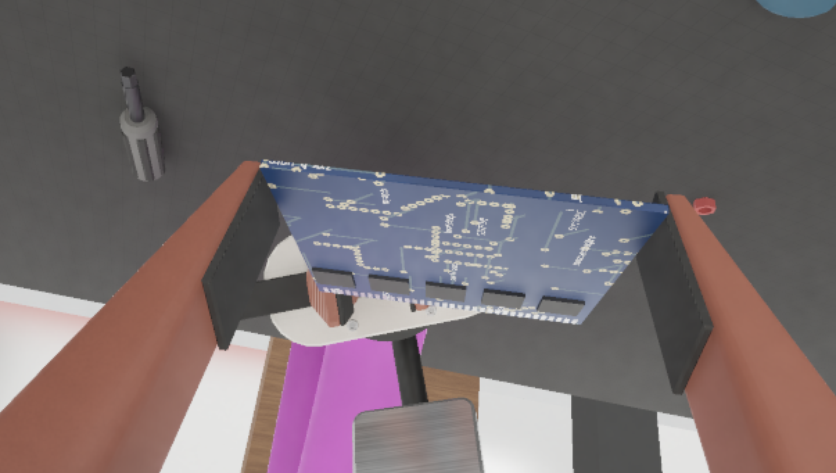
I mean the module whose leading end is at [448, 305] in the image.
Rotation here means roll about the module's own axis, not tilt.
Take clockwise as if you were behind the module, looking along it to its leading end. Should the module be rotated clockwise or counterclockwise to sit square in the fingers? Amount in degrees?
counterclockwise, 2.1°
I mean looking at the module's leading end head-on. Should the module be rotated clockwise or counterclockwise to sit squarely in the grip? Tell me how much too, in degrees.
clockwise, 2.1°
